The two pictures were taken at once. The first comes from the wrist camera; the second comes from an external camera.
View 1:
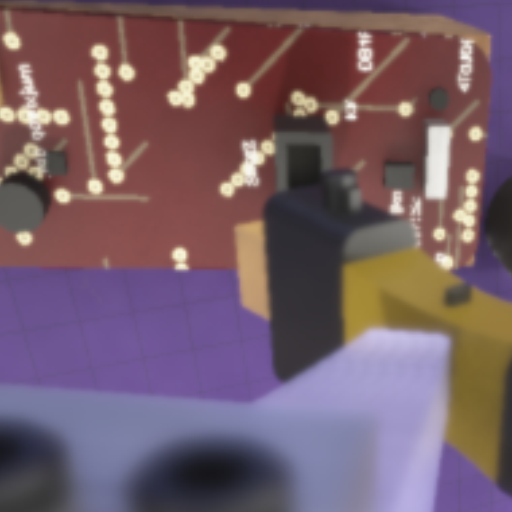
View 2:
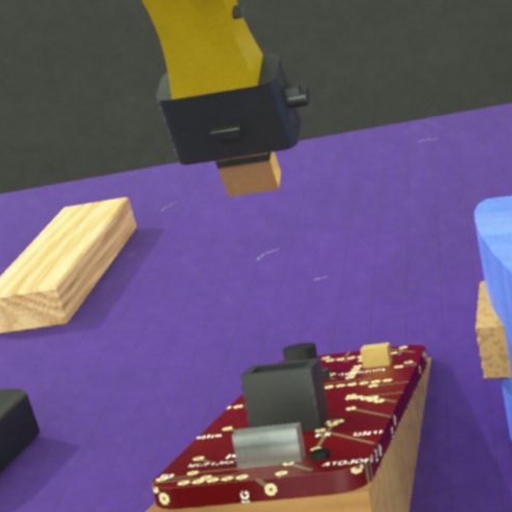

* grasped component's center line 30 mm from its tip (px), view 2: [204, 35]
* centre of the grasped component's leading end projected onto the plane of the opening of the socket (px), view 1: [252, 185]

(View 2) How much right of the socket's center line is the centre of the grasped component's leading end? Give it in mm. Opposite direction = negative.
1

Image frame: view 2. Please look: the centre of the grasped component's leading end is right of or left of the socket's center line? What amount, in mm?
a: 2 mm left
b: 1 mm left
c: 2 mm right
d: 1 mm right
d
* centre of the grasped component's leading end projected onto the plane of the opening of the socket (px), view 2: [284, 358]
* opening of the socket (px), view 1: [304, 179]

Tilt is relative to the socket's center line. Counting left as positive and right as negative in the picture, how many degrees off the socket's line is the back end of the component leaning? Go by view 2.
7.6°

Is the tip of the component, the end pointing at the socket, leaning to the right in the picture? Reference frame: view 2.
Yes
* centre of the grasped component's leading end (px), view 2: [255, 185]
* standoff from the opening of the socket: 31 mm

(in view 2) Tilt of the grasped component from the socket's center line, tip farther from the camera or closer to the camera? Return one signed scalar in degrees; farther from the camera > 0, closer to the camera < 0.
32.5

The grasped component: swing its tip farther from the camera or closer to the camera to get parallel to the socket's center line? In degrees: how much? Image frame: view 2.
closer, 32.5°
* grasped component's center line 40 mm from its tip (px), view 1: [508, 387]
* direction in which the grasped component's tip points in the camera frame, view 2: [0.21, 0.72, 0.66]
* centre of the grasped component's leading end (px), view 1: [254, 261]

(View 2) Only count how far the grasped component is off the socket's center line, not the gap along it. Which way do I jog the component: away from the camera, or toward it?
toward
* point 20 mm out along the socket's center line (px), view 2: [261, 253]
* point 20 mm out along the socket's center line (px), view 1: [312, 223]
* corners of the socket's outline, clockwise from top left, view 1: [286, 143], [321, 145], [322, 214], [288, 213]
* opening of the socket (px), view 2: [280, 367]
